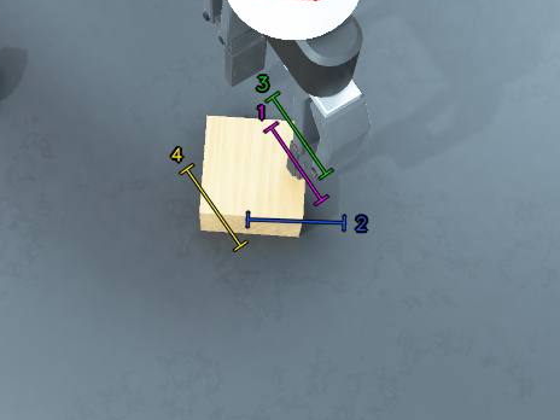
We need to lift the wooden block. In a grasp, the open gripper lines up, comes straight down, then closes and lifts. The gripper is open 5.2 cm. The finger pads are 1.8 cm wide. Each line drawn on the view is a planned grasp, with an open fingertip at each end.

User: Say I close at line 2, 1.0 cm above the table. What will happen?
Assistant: A finger hits the wooden block on the way in.
